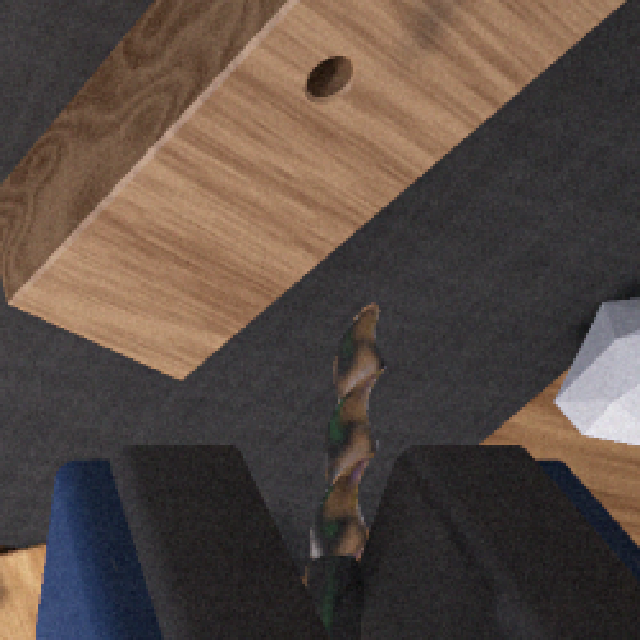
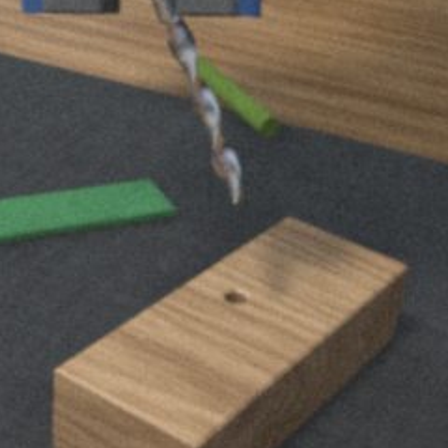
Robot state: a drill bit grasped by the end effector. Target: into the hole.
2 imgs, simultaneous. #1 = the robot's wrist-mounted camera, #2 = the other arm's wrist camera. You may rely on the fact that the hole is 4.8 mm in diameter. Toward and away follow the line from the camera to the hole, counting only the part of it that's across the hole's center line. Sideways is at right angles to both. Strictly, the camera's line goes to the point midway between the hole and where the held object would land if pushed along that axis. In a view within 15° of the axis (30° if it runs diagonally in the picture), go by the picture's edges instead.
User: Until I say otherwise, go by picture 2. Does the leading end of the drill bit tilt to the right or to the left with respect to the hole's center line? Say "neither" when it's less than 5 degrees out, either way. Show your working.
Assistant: Leading end at [237, 198]
30 mm back along its center line: [181, 41]
If it were straight, that would be at [257, 37]
The difference has a component of 76.2 px to the left
At about 5.97 px/mm, that's 76.2 / 5.97 = 12.8 mm
Its rear end leans asin(12.8 / 30) = 25° that way, so its leading end points to the right
Final answer: Right
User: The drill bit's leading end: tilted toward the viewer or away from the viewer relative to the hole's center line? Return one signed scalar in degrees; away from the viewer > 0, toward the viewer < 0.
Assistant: -5
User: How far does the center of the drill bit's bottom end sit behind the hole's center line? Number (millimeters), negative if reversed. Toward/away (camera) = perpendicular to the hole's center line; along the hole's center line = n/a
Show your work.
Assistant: Picture 2: leading end at [237, 198], hole at [236, 296]
Picture 1: leading end at [364, 321], hole at [331, 79]
Let g be the gap along the axis, d the offset away from picture 2's camera, and s the offset to the right in picture 2
s ≈ -2.1 mm
In picture 2 it looks 17.8 mm out along the axis: 0.84 g + 0.54 d = 17.8
In picture 1 it looks 21.9 mm out along the axis: 0.66 g - 0.55 d + 0.5 s = 21.9
Solving: g = 27.1 mm, d = -9.2 mm
Final answer: -9.2
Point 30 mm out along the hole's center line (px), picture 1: [437, 270]
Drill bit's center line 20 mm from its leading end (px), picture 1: [349, 456]
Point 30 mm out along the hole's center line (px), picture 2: [253, 163]
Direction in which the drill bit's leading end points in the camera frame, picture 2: [0.33, 0.84, 0.43]
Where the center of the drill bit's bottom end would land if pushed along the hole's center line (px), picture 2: [222, 320]
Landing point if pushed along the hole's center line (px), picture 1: [283, 153]
